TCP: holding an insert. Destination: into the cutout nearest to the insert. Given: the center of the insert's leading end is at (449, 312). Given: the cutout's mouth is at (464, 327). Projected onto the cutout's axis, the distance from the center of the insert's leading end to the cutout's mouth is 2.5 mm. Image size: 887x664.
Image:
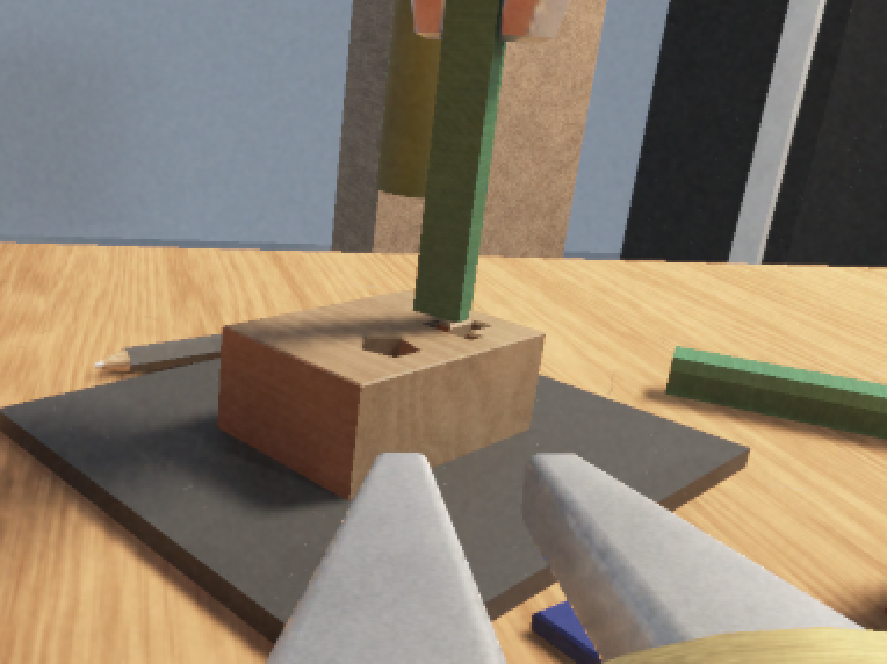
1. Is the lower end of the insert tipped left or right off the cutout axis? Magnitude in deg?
1° right
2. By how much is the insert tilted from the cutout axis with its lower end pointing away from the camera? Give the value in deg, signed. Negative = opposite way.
0
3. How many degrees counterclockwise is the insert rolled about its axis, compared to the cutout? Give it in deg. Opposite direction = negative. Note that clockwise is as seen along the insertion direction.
6
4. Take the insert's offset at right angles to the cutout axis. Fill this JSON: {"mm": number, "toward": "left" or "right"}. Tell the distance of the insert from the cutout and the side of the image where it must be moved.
{"mm": 3.9, "toward": "right"}
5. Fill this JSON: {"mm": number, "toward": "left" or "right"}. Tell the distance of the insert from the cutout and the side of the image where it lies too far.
{"mm": 3.9, "toward": "left"}
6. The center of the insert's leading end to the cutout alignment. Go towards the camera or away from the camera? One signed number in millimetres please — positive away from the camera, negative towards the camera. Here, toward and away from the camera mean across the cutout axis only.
-2.9
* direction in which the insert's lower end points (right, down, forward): [-0.05, 0.95, 0.31]
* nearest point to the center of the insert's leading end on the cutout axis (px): (465, 317)
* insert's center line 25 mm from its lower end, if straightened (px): (463, 212)
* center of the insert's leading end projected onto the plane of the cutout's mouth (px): (448, 321)
